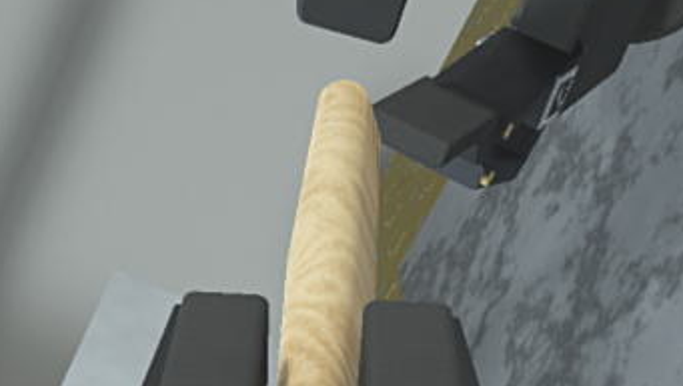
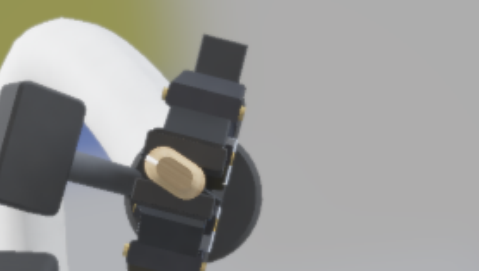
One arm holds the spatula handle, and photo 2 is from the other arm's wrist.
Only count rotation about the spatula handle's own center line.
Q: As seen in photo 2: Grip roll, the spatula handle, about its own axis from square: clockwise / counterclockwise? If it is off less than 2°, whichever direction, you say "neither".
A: clockwise
